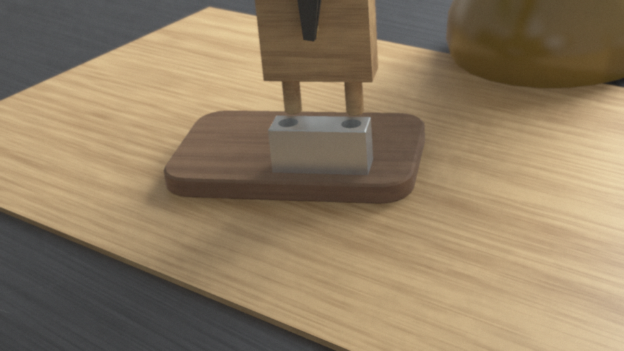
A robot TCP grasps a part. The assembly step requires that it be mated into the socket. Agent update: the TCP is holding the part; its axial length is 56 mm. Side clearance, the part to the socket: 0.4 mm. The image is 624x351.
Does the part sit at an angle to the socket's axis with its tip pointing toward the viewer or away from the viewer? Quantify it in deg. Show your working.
Tip at [324, 112]
30 mm back along its center line: [318, 38]
If it were straight, that would be at [318, 38]
The difference has a component of 0.0 px toward the viewer
At about 0.95 px/mm, that's 0.0 / 0.95 = 0.0 mm
Its rear end leans asin(0.0 / 30) = 0° that way
Answer: 0 degrees
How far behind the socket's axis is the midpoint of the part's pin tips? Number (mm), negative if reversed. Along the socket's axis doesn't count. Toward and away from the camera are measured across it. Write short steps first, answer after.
Tip at [324, 112], socket at [319, 123]
Gap along the axis ≈ 0.1 mm
Pushed straight in, it lands at [324, 112]
Its miss has a component of 10.3 px away from the viewer
Scale that way ≈ 1.11 px/mm
Offset = 10.3 / 1.11 = 9.3 mm
Answer: 9.3
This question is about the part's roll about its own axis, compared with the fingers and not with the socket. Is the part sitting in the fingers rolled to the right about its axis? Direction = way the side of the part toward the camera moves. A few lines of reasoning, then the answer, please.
Across its tip, its midline runs from [285, 111] to [363, 112]
Square in the fingers, that would run from [286, 109] to [362, 114]
So it's rolled about 6° to the right
Answer: yes
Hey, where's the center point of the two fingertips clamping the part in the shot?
[318, 29]
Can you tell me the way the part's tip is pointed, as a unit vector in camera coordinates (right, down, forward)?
[0.08, 0.88, 0.47]
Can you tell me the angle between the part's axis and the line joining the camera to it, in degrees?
65 degrees
